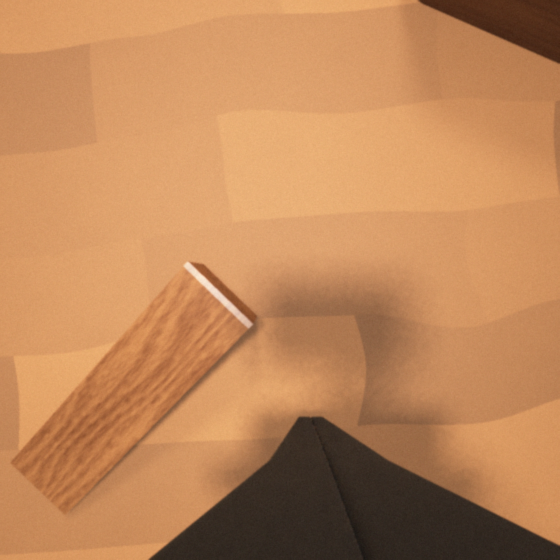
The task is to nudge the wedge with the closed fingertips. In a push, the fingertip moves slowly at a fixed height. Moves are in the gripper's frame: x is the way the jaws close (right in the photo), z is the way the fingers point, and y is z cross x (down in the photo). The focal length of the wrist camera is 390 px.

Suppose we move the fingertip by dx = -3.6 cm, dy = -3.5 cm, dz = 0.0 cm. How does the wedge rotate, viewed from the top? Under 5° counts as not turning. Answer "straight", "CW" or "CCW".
CCW

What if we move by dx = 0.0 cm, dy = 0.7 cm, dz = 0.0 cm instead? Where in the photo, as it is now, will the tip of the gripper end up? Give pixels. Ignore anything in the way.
(310, 456)
